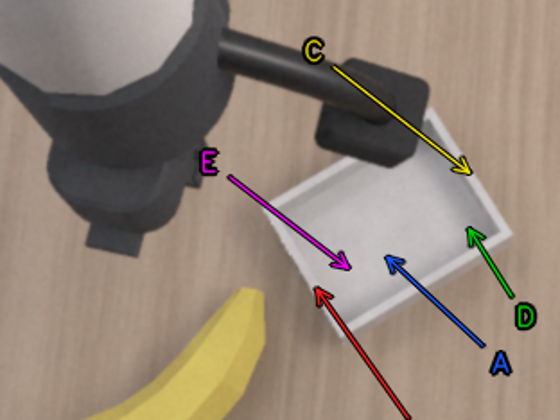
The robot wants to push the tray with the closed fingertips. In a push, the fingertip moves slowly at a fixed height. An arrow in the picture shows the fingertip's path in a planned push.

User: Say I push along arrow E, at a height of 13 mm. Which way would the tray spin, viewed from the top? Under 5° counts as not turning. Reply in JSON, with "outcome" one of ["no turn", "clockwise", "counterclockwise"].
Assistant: {"outcome": "counterclockwise"}
